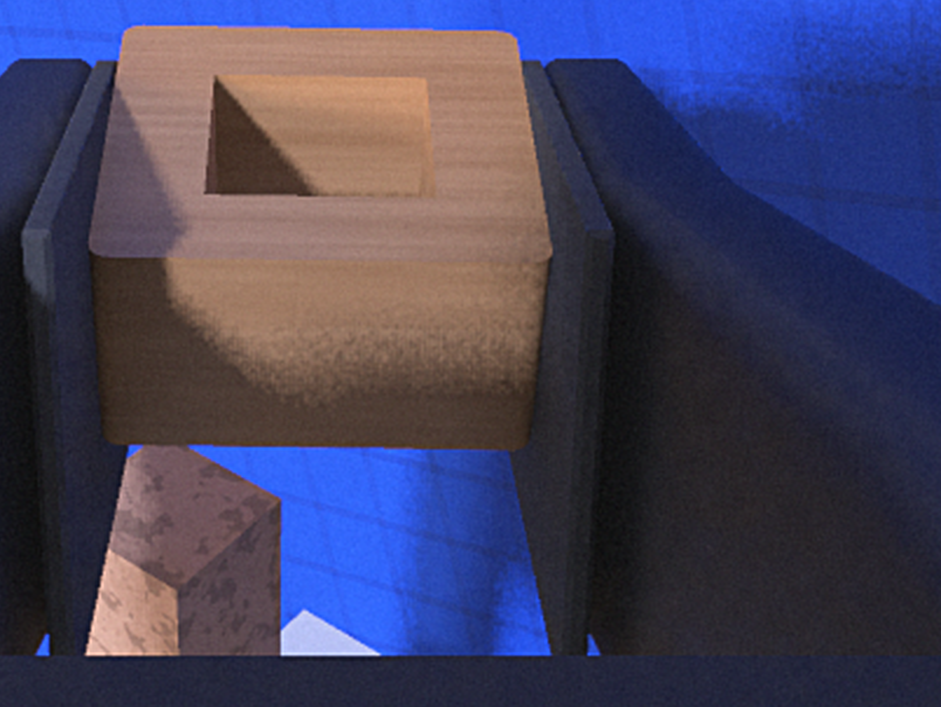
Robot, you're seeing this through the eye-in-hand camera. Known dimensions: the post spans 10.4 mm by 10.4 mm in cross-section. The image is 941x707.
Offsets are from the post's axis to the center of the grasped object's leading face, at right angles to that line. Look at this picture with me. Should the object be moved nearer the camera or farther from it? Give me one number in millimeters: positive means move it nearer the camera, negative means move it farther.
-3 mm
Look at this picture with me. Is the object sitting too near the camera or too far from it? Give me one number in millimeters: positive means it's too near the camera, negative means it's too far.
+3 mm
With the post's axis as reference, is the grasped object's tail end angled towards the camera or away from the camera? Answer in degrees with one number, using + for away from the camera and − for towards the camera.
0
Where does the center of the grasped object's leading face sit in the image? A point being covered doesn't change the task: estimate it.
[316, 318]
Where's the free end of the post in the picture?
[168, 507]
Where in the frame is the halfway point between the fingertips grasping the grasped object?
[318, 251]
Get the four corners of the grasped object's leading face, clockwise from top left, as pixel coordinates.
[133, 202], [498, 207], [532, 454], [99, 448]
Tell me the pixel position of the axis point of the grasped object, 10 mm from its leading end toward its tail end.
[319, 173]
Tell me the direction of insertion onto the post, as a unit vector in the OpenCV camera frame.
[-0.02, 0.79, 0.61]
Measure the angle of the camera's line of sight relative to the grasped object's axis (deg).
52
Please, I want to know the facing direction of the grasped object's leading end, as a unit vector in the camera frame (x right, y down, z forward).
[-0.02, 0.79, 0.61]
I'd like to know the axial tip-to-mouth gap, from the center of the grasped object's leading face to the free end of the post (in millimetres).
17
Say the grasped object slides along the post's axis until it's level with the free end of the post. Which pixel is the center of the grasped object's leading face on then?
[311, 534]
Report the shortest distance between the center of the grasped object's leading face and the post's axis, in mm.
9
